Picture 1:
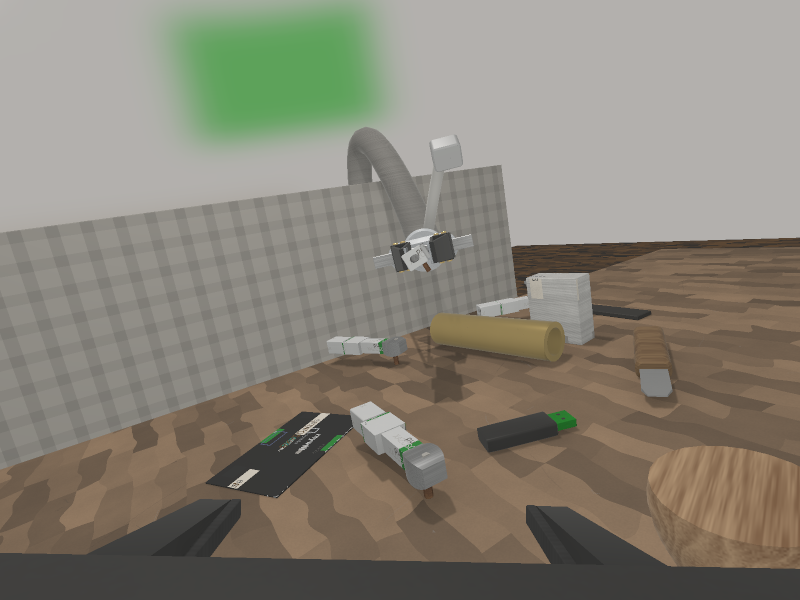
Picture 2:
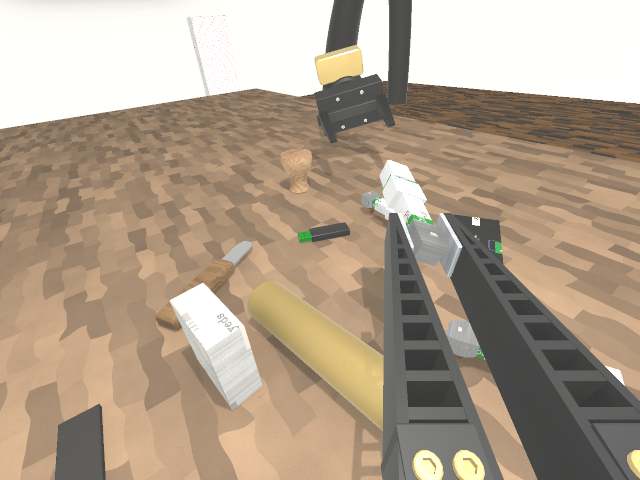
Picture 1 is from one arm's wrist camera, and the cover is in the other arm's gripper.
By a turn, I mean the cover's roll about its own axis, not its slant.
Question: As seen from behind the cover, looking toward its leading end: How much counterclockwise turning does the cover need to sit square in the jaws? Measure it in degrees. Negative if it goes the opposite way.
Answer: 19.7
